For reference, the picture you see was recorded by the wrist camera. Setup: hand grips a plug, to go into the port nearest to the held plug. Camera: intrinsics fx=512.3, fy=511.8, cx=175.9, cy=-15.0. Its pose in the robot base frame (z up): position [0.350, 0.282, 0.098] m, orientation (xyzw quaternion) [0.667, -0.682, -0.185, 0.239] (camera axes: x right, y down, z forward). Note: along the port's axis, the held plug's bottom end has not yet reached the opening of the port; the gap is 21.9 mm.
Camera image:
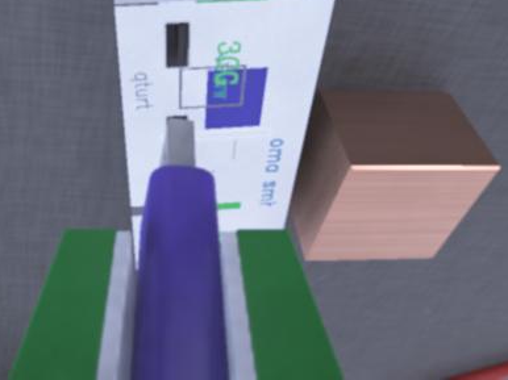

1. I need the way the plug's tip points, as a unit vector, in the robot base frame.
[-0.07, -0.08, -0.99]
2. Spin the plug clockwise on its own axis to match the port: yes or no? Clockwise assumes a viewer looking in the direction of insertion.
No
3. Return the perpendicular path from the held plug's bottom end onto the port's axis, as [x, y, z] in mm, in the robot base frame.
[3.1, -2.0, 0.0]
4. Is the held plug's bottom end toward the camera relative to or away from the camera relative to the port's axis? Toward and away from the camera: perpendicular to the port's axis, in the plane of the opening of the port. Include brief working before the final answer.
Tip at (176, 142), port at (177, 45)
Gap along the axis ≈ 21.9 mm
Pushed straight in, it lands at (168, 57)
Its miss has a component of 10.4 px away from the camera
Scale that way ≈ 3.55 px/mm
Offset = 10.4 / 3.55 = 2.9 mm
Answer: Away
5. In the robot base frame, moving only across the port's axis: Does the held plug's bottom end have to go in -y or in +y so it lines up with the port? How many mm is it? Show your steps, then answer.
Move right ≈ 2.2 mm, along [0.08, -1.00, 0.00]
Move away from the camera ≈ -2.9 mm, along [-1.00, -0.08, 0.00]
y: 2.2 × -1.0 + -2.9 × -0.08 = -2.0 mm
Answer: -y, 2.0 mm
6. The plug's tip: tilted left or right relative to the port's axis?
Right
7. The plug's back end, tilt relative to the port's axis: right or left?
Left
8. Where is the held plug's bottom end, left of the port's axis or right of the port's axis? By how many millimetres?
Left, 2.2 mm
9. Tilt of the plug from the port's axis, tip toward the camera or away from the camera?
Away
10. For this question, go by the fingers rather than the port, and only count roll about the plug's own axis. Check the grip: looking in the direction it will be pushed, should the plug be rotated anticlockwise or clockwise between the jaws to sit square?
It should be rotated anticlockwise between the jaws.
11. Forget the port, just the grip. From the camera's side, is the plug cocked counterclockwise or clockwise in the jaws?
clockwise
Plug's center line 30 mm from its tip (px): (176, 327)
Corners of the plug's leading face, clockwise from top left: (168, 116), (194, 119), (183, 166), (159, 163)
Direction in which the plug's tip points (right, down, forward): [0.00, -0.52, 0.86]
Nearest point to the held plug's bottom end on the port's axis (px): (187, 130)
